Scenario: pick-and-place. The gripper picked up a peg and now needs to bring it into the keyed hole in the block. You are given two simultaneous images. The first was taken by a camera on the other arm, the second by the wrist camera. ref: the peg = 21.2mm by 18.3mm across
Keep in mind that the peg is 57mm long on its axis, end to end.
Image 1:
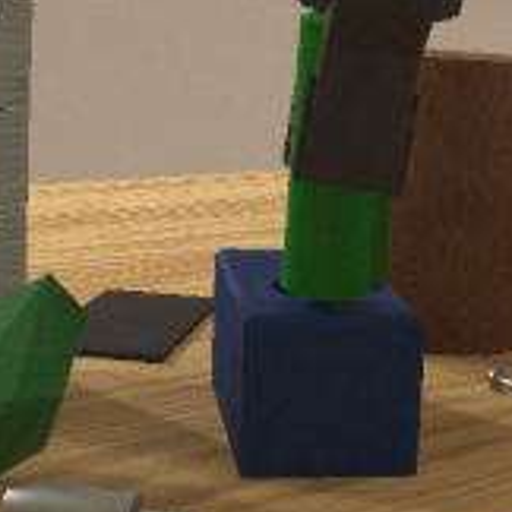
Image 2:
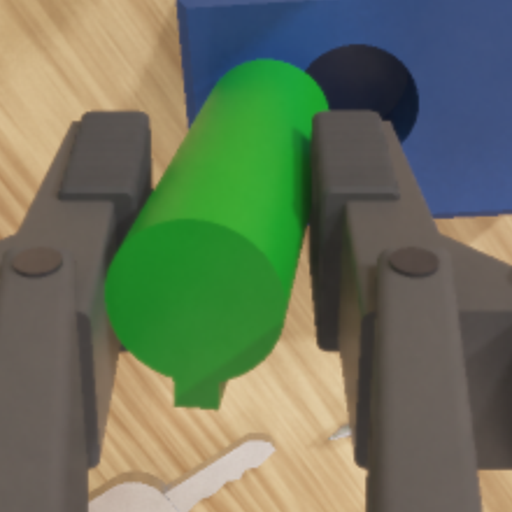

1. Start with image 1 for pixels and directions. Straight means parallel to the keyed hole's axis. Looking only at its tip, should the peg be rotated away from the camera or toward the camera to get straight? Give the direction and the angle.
Toward the camera, 6.0°
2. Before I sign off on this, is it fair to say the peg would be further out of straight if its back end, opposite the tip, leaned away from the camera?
No
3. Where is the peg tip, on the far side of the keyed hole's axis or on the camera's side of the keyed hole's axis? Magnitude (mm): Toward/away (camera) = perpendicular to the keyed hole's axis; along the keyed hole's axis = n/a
12.9 mm to the camera's side
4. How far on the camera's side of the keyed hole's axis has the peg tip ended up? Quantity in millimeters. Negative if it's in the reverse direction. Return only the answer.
12.9
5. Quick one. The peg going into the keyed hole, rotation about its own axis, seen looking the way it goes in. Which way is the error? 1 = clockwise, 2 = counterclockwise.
1
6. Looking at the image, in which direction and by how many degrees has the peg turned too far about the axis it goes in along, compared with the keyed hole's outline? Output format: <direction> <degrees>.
clockwise 4.3
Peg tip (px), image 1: (324, 287)
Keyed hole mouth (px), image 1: (312, 288)
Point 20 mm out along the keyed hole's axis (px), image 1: (317, 198)
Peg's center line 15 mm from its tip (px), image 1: (329, 218)
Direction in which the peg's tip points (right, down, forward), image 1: [-0.09, 0.96, 0.28]
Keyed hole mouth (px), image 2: (356, 104)
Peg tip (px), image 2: (267, 119)
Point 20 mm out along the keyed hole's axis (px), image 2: (364, 150)
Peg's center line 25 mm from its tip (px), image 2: (241, 183)
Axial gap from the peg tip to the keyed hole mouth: 3.3 mm
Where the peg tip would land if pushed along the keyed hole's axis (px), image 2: (268, 112)
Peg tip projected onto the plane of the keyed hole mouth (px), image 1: (324, 302)
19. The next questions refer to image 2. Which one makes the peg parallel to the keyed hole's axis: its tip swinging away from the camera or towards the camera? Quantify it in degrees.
0.4 degrees away
